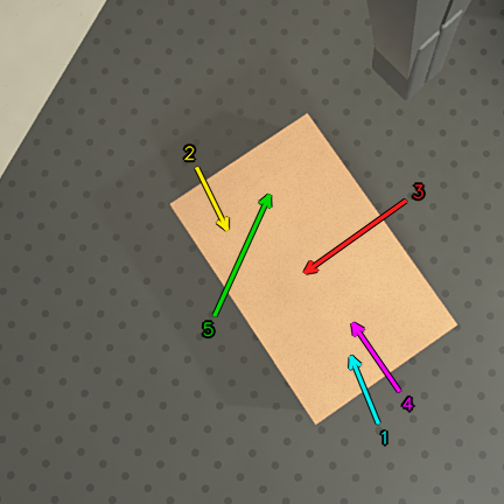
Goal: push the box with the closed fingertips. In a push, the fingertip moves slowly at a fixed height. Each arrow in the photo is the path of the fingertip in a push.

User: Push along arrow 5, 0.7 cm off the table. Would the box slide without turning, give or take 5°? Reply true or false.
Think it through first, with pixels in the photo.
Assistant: The push goes from (215, 315) to (268, 196).
In the photo, it goes mostly up.
The center of mass is at (313, 266).
The push's line passes left of the center of mass.
Pushing up, left of the center of mass, turns it clockwise.
Answer: false
